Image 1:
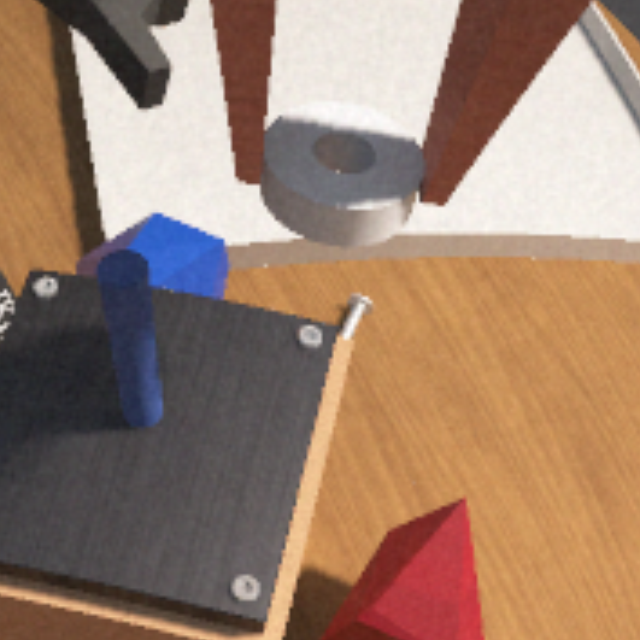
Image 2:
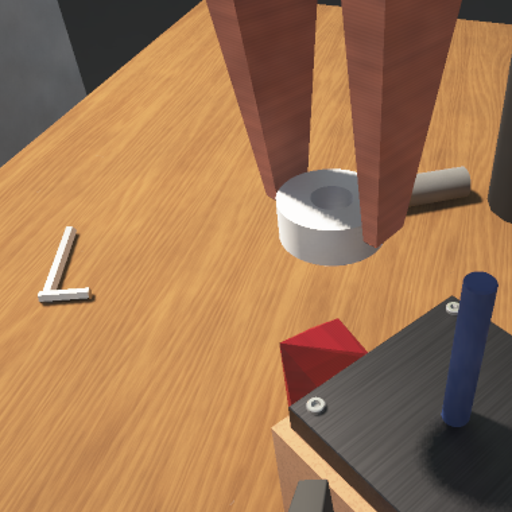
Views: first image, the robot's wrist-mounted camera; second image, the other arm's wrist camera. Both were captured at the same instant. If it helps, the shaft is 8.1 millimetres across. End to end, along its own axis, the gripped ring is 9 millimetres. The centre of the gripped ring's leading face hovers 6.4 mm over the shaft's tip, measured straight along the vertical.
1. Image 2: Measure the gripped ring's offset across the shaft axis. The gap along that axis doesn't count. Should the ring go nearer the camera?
Yes
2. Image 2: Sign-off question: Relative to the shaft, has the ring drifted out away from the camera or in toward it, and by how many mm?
Out away from the camera, 5.0 mm
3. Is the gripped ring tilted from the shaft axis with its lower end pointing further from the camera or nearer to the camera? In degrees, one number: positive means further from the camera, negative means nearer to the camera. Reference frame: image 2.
0
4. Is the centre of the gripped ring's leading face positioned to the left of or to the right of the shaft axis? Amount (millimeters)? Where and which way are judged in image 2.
33.9 mm left
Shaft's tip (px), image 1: (122, 267)
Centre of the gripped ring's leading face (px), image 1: (336, 192)
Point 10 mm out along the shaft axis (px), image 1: (116, 228)
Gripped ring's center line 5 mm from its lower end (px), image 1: (340, 171)
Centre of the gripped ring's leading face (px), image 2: (333, 233)
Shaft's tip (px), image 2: (481, 281)
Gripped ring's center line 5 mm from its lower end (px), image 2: (332, 214)
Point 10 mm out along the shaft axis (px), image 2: (487, 246)
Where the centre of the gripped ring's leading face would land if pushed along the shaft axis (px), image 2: (333, 255)
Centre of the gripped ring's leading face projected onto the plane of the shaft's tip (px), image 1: (331, 216)
